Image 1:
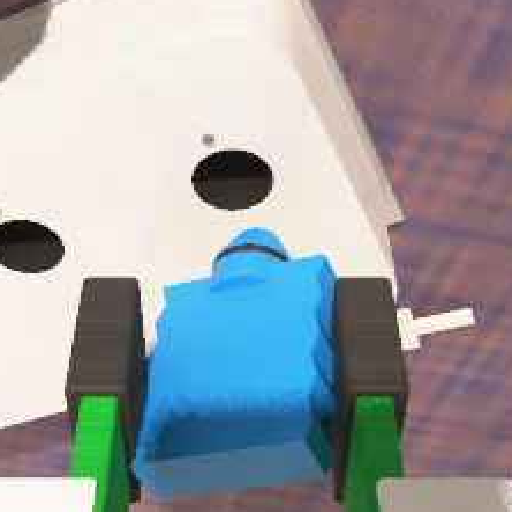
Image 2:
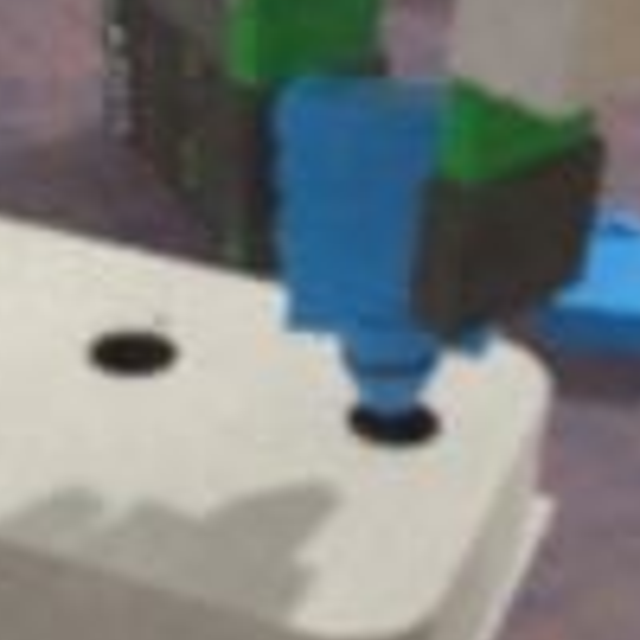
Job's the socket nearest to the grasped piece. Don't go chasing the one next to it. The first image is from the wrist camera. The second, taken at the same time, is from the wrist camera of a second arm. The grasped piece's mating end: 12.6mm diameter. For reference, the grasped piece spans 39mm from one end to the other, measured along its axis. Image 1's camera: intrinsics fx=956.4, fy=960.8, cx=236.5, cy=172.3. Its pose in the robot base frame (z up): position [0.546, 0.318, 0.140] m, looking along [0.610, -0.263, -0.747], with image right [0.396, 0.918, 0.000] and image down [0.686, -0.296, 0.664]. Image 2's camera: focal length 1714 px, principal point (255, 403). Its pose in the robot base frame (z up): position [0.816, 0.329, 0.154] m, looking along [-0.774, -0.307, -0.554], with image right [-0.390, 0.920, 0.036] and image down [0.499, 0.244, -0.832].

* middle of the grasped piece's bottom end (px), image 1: (258, 244)
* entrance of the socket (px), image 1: (232, 180)
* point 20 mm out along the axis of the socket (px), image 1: (232, 276)
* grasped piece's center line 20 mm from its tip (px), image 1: (243, 346)
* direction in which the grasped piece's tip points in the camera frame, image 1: [0.12, -0.65, 0.75]
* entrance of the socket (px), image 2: (393, 421)
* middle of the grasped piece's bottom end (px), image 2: (390, 398)
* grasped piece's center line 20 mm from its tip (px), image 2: (390, 249)
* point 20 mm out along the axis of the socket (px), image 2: (406, 287)
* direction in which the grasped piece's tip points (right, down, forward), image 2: [0.04, 0.88, 0.47]
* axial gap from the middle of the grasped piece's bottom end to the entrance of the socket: 8.1 mm
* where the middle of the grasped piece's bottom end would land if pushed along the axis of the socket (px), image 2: (385, 451)
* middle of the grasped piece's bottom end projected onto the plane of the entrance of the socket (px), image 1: (257, 207)
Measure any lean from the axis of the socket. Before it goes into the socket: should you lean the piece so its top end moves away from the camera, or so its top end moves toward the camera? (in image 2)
toward
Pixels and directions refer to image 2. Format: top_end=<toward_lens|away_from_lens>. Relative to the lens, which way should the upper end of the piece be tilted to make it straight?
top_end=toward_lens
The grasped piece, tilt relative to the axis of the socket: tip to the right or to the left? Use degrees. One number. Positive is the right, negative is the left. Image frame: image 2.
5
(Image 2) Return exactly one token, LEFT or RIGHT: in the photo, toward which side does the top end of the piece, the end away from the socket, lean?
LEFT
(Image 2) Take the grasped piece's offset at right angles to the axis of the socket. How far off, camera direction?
7.0 mm too close to the camera.
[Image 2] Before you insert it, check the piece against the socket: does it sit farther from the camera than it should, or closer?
Closer
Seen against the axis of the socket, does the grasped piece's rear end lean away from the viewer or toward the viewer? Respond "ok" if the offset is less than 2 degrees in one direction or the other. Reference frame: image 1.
ok
